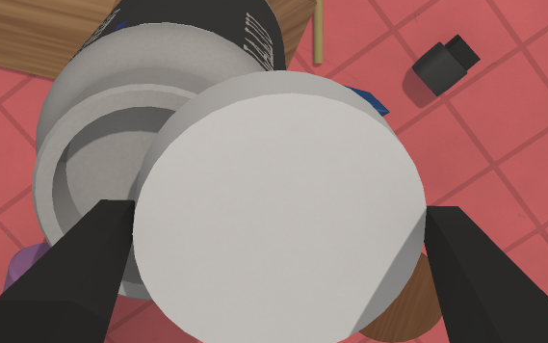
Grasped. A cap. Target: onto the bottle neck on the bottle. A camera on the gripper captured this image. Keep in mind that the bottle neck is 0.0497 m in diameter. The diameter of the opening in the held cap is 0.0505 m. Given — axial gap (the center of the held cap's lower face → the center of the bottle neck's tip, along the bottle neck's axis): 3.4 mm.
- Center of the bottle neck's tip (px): [149, 198]
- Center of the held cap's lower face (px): [273, 199]
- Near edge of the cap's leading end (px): [295, 70]
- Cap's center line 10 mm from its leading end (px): [280, 224]
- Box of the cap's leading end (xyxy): [135, 70, 406, 315]
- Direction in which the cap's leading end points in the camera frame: [-0.10, -0.30, 0.95]
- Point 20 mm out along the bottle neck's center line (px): [134, 247]
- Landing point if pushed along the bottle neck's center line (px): [273, 192]
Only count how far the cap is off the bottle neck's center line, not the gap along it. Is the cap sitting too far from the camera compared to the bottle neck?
No
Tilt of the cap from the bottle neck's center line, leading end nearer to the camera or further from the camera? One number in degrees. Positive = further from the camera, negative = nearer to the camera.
-0.5
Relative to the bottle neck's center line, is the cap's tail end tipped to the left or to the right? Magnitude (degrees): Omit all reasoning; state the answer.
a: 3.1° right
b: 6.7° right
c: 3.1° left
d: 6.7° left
b
